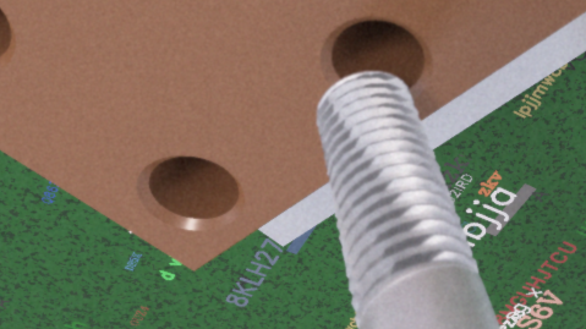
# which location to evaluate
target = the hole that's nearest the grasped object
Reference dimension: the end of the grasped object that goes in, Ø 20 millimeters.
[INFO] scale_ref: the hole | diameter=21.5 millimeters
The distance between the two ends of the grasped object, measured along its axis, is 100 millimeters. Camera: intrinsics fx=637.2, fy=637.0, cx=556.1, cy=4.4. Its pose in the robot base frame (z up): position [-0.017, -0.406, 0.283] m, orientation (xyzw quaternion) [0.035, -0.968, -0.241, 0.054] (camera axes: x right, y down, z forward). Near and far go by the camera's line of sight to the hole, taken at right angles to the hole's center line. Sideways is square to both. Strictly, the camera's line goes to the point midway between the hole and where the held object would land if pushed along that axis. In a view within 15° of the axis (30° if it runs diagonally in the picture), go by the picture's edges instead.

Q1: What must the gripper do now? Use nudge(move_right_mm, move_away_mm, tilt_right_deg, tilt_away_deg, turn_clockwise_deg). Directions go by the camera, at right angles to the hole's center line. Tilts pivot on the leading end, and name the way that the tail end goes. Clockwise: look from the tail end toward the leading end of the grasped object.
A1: nudge(0.2, -0.9, -20, 1, 0)
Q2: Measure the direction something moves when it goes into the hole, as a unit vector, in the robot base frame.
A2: [0.00, 0.00, -1.00]
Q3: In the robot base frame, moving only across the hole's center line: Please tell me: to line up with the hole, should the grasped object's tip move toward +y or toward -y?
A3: -y
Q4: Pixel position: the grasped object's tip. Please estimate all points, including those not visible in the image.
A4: (364, 105)
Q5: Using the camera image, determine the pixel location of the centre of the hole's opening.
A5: (377, 64)
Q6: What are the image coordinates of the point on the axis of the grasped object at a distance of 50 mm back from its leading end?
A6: (424, 313)
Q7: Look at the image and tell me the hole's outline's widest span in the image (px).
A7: 95 px
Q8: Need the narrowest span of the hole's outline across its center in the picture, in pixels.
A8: 77 px
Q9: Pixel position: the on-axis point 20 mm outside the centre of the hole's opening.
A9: (361, 118)
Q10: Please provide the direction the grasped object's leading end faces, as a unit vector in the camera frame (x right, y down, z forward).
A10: [-0.41, -0.52, 0.75]
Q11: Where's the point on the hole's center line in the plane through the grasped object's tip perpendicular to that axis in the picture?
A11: (366, 102)
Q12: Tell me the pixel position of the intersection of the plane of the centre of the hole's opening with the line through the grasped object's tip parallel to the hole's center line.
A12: (375, 67)
